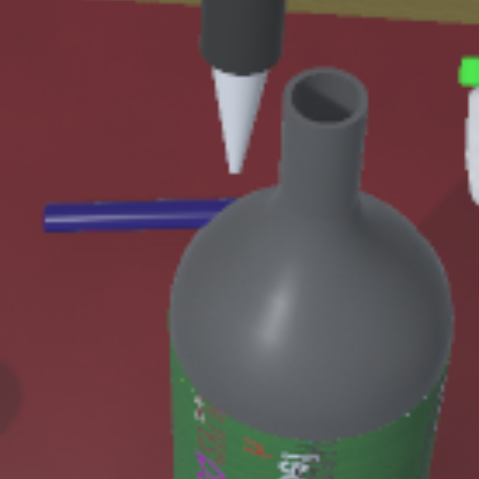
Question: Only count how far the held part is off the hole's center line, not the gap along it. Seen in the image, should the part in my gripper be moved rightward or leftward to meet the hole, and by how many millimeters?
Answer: Rightward, 14.2 mm
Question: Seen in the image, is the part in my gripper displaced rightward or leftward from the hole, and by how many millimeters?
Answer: Leftward, 14.2 mm
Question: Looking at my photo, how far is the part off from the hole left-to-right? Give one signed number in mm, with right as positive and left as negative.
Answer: -14.2 mm
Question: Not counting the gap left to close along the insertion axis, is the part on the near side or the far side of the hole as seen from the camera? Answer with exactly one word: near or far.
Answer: near
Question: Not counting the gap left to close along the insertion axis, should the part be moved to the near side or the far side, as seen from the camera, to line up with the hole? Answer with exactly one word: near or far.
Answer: far
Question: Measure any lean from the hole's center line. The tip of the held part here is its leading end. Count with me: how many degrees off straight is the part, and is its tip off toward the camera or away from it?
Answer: 4 degrees, toward the camera.
